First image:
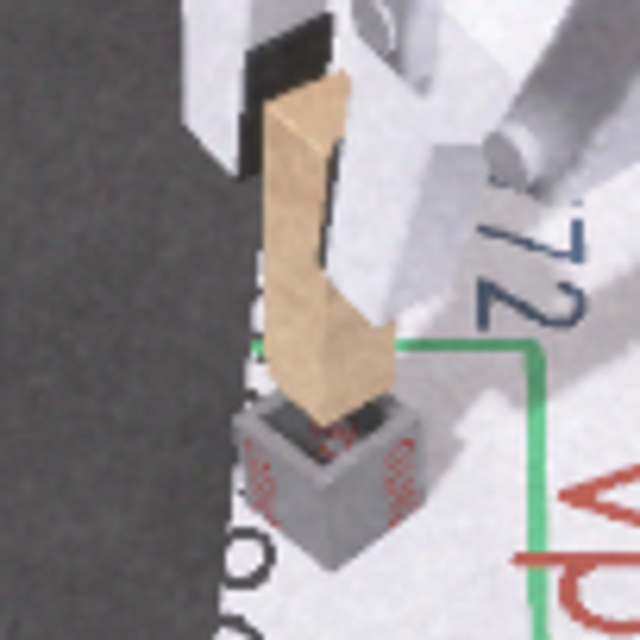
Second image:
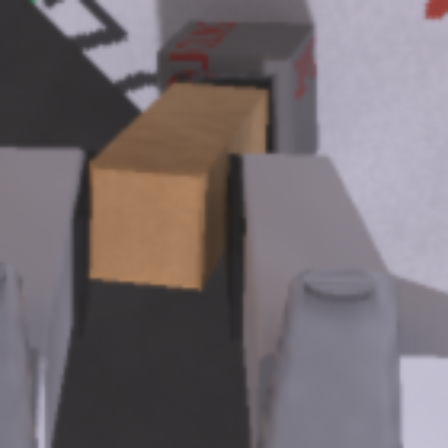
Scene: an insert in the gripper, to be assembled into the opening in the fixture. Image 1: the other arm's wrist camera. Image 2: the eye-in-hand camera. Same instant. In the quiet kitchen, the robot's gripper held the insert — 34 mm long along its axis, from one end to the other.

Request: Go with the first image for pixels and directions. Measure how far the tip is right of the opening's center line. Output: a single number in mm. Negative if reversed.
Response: 0.6
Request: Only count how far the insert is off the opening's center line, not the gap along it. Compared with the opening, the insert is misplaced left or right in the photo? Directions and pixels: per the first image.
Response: Right
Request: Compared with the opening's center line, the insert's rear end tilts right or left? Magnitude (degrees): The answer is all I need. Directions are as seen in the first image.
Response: 5° right
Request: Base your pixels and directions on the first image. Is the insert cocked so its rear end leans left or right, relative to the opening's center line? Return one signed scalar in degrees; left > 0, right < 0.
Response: -5
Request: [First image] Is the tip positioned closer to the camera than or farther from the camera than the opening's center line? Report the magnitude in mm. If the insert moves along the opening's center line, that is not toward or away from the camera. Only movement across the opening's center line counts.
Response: 0.2 mm closer
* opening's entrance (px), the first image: (326, 414)
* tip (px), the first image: (329, 383)
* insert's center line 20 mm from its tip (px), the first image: (333, 233)
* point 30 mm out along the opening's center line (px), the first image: (302, 191)
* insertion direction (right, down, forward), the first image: [-0.03, 0.64, 0.77]
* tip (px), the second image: (219, 132)
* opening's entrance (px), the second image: (224, 122)
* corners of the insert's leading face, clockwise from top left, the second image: (174, 81), (268, 89), (264, 182), (171, 174)
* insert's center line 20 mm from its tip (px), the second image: (180, 181)
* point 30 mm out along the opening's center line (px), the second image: (147, 222)
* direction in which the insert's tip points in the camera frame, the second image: [0.20, -0.06, 0.98]
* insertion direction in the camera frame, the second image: [0.25, -0.14, 0.96]
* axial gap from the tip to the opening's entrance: 4.7 mm
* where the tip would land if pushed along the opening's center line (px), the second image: (229, 119)
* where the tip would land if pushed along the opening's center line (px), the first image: (332, 414)
